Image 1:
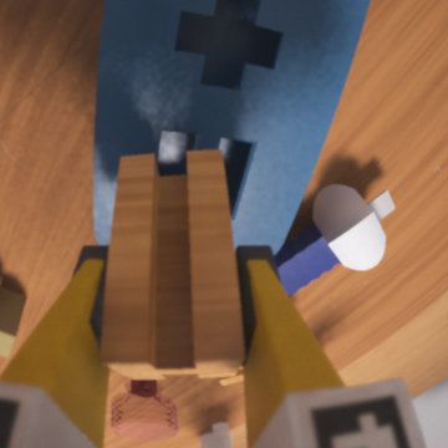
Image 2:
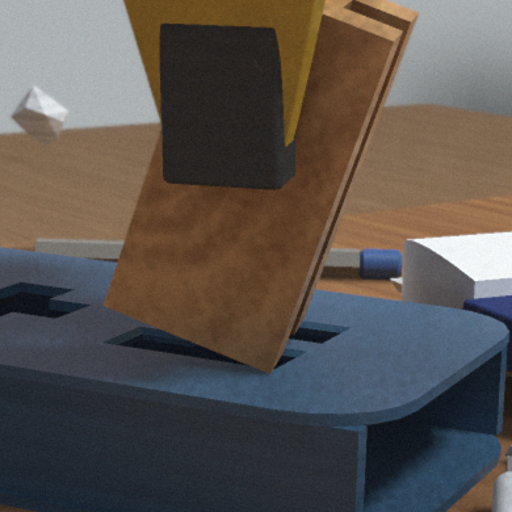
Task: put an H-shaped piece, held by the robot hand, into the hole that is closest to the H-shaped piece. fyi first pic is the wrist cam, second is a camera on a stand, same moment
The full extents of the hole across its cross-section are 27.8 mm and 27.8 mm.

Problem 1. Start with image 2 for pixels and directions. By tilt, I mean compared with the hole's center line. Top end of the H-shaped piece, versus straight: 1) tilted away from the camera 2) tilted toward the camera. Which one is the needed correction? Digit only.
1
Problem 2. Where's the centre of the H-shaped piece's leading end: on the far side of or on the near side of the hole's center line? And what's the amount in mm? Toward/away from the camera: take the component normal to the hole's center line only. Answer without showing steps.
7.5 mm to the near side
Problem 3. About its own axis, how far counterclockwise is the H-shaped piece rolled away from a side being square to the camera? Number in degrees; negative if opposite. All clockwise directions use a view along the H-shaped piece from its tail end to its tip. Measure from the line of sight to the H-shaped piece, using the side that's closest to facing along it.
-7
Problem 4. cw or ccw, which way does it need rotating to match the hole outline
cw
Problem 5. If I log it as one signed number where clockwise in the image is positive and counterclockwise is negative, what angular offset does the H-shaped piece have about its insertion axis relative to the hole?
-14°
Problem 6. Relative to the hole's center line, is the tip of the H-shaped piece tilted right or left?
left
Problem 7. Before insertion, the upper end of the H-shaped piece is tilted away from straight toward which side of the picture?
Right
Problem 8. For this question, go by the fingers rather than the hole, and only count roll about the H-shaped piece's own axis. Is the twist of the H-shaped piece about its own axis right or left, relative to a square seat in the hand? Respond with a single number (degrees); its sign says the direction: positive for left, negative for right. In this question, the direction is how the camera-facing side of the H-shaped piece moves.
-3
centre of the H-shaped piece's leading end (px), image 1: [175, 185]
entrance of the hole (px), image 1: [200, 178]
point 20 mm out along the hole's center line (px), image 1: [210, 215]
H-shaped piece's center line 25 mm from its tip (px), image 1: [176, 260]
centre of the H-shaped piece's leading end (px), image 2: [208, 311]
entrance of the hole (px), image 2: [229, 334]
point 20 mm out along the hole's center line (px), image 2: [233, 212]
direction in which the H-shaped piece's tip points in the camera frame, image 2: [-0.33, 0.88, 0.35]
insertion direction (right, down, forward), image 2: [-0.04, 0.97, 0.23]
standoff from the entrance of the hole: 5.6 mm
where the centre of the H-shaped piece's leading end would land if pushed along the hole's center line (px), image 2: [207, 346]
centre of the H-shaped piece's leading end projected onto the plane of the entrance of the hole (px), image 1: [174, 176]
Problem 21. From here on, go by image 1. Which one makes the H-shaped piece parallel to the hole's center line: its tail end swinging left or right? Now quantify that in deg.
6° right
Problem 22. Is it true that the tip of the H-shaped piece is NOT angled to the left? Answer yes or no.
yes
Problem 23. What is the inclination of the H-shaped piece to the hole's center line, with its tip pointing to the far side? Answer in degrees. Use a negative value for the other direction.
-18
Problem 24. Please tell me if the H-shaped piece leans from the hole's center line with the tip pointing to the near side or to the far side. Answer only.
near side
